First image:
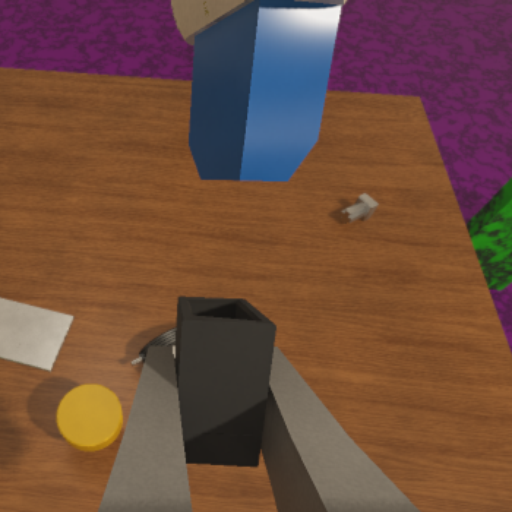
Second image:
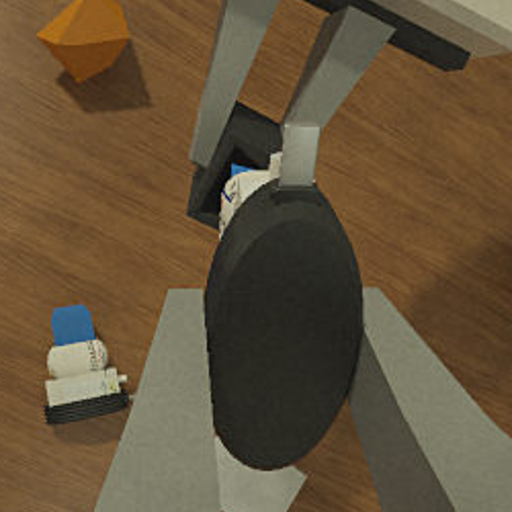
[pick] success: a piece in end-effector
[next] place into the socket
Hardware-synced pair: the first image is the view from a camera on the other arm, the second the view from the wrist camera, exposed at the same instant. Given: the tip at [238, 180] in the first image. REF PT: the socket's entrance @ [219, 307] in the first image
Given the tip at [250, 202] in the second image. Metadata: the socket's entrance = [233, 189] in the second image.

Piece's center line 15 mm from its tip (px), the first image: [247, 93]
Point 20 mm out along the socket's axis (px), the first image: [226, 224]
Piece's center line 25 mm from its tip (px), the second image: [257, 239]
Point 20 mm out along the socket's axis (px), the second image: [232, 218]
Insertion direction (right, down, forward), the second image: [0.09, -0.62, 0.78]
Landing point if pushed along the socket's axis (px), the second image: [250, 161]
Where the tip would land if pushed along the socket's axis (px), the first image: [225, 316]
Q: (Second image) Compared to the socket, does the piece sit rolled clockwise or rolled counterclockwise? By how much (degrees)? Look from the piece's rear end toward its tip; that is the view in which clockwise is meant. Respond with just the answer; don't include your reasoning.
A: 26 deg counterclockwise
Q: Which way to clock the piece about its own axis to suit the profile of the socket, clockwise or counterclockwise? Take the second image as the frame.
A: Clockwise
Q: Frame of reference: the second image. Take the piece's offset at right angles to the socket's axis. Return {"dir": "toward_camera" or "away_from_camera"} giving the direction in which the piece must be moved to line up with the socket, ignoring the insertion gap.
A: {"dir": "away_from_camera"}
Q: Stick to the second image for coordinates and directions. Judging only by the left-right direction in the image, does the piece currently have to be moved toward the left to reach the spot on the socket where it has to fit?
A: Yes
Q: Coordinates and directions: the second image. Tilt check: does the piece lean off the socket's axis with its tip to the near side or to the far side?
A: Far side
